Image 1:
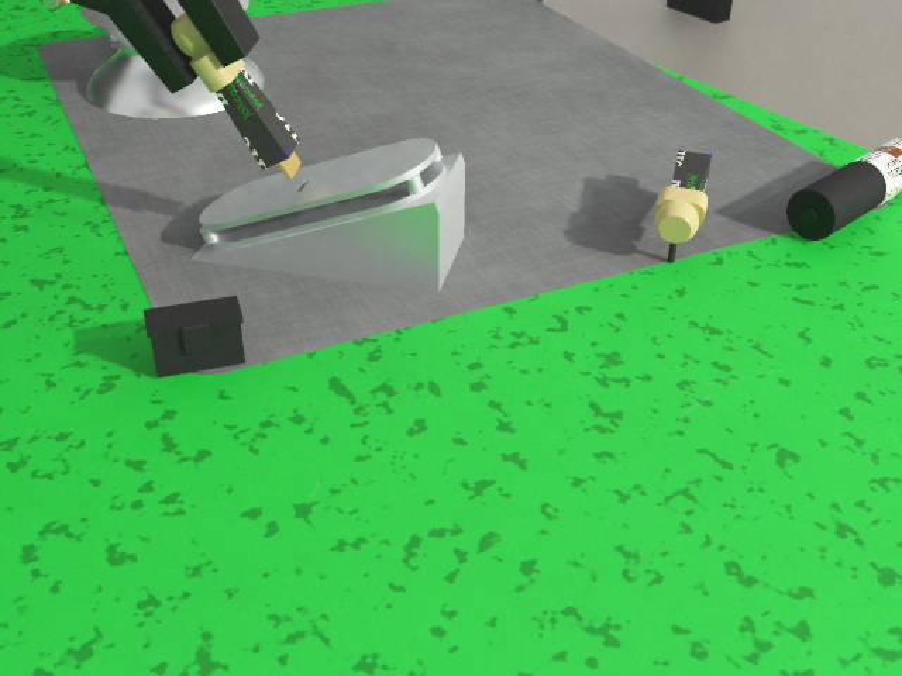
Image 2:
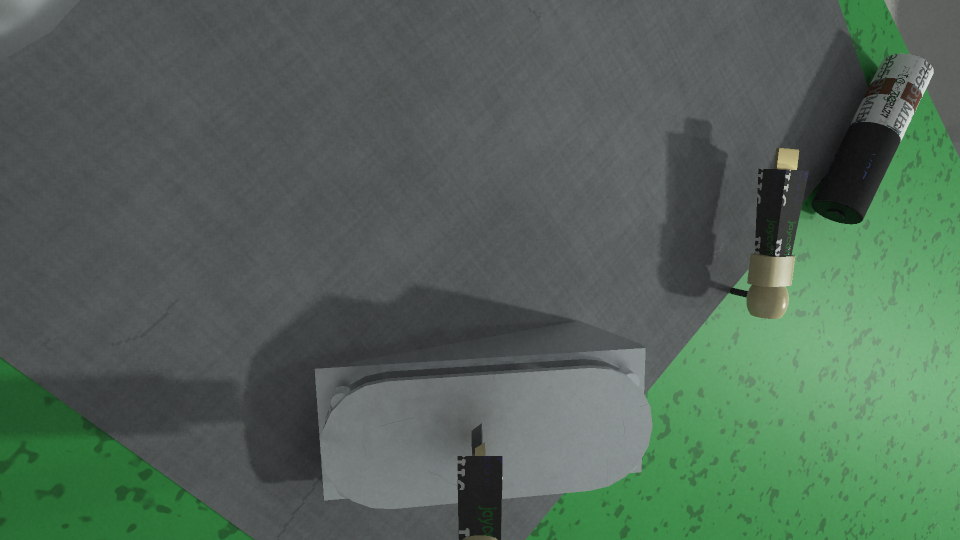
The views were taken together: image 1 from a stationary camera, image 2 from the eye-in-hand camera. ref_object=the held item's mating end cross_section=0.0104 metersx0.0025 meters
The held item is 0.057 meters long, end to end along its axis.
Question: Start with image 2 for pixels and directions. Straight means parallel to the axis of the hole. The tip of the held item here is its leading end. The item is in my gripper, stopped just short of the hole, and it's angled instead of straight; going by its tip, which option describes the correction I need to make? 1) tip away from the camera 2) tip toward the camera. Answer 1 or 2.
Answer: 1
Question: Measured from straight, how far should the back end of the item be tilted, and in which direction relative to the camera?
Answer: 5°, toward the camera
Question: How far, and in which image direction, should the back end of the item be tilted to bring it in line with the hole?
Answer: 9° to the right
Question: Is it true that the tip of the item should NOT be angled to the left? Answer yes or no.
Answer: no
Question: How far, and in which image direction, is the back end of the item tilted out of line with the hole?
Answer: 9° to the left
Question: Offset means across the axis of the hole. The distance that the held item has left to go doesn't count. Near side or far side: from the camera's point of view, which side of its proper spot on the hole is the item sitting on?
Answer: Far side
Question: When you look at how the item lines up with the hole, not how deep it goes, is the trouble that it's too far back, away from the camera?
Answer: Yes
